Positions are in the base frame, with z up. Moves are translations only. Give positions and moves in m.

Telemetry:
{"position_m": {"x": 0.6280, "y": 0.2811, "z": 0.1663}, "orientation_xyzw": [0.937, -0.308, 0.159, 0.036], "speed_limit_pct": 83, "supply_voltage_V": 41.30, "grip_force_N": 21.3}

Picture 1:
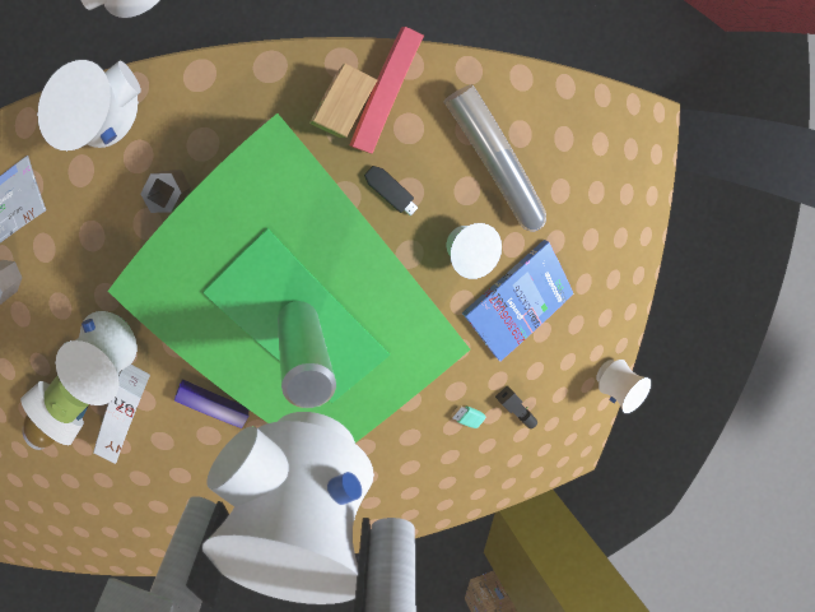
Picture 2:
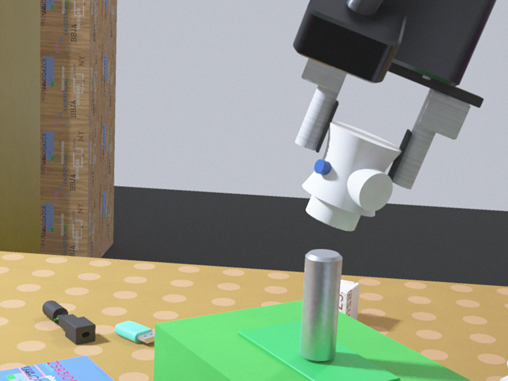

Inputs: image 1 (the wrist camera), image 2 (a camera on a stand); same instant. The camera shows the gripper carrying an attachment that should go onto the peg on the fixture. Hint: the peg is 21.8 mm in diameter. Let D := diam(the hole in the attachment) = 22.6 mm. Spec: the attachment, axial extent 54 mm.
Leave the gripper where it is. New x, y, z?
{"x": 0.6280, "y": 0.2811, "z": 0.1663}
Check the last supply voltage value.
41.30 V
